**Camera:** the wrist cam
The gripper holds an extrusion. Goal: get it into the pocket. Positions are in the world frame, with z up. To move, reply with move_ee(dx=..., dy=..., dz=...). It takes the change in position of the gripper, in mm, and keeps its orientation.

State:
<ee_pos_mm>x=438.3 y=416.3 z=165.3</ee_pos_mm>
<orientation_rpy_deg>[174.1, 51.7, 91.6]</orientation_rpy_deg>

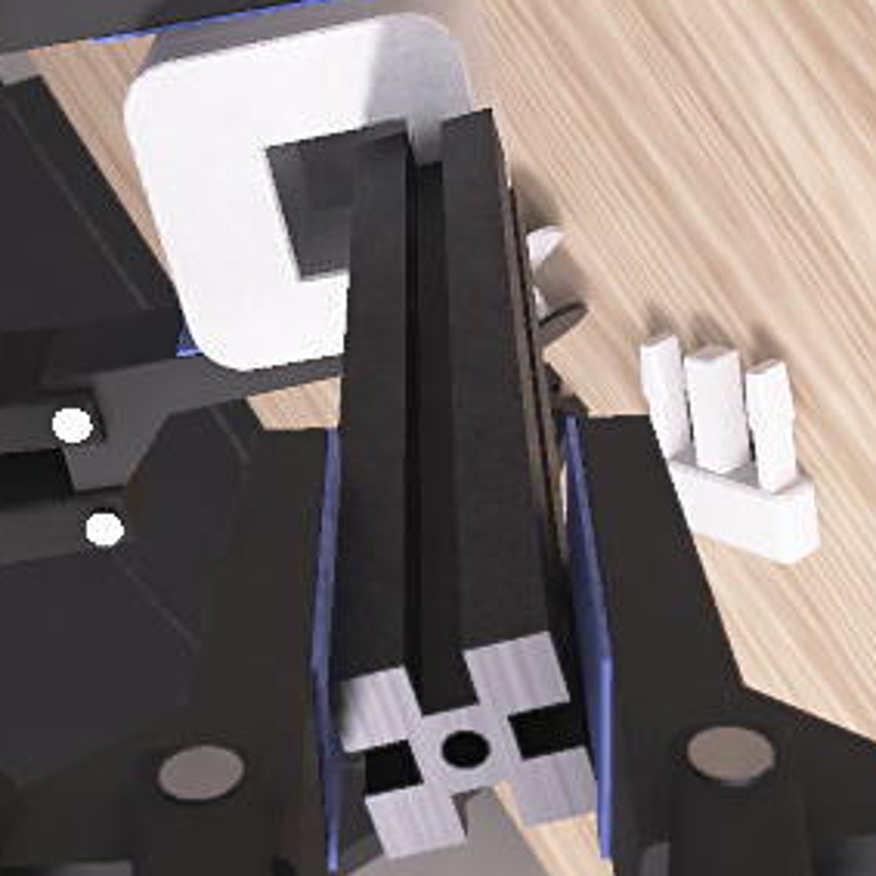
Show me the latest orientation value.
[174.1, 51.7, 91.6]
